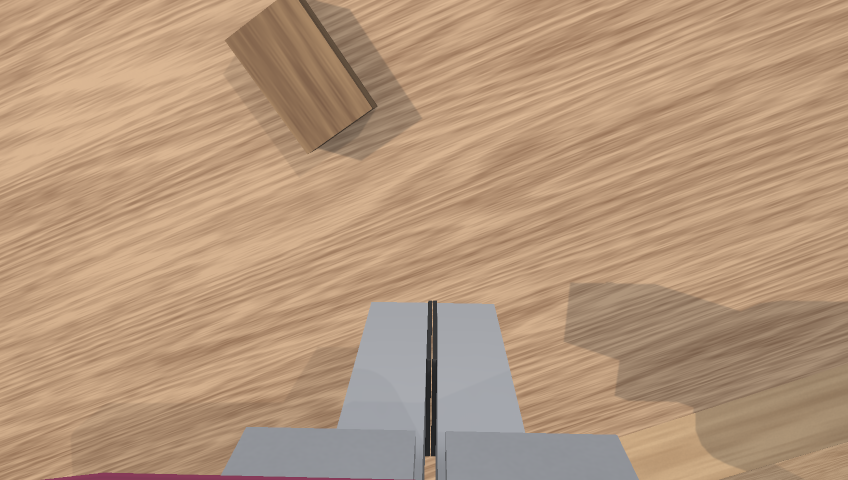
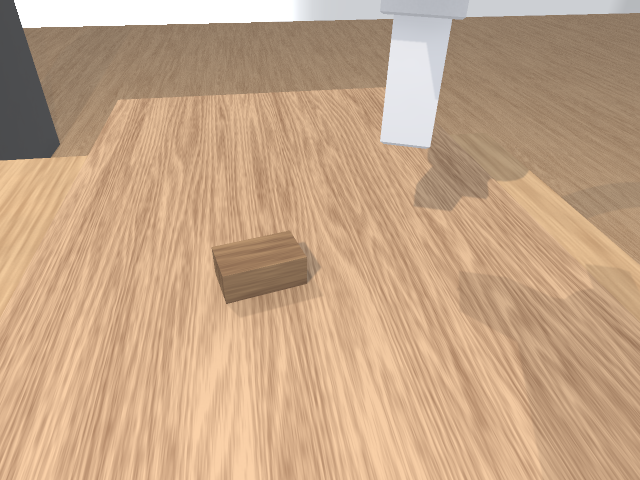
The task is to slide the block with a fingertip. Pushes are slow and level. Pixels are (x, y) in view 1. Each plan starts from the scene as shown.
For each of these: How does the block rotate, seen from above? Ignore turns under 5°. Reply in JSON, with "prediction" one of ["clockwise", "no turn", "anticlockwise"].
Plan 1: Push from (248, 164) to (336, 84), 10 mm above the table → {"prediction": "anticlockwise"}
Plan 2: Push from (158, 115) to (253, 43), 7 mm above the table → {"prediction": "clockwise"}
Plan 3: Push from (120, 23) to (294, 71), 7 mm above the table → {"prediction": "clockwise"}
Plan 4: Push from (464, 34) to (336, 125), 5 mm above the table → {"prediction": "clockwise"}
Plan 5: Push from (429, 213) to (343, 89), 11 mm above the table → {"prediction": "anticlockwise"}
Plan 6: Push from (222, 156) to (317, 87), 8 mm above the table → {"prediction": "anticlockwise"}
